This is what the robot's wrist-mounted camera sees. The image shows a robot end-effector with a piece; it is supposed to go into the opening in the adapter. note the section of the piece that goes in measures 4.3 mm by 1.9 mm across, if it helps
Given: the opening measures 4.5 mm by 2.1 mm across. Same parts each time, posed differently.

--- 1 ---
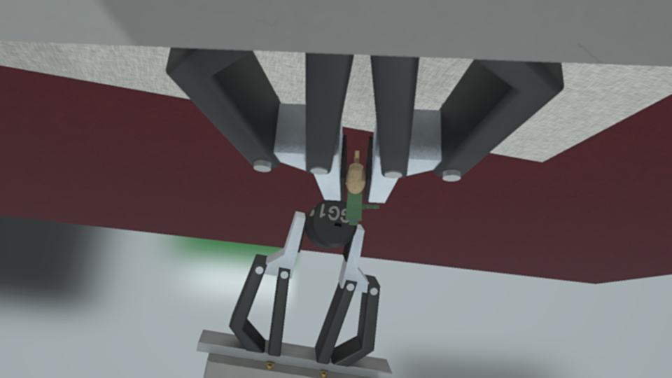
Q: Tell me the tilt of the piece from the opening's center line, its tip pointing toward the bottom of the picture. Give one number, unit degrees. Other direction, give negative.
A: +10
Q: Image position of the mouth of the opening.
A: [338, 224]

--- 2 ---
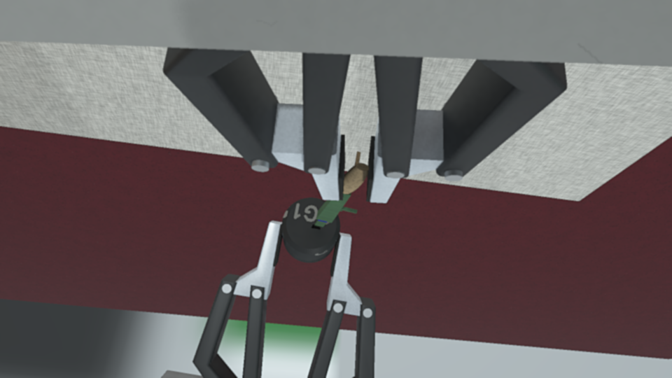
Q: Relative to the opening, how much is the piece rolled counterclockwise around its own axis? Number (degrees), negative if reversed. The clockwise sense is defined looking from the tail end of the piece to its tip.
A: -1
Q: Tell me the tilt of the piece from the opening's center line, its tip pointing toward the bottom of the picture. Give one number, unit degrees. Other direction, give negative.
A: 0
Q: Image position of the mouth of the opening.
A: [316, 226]
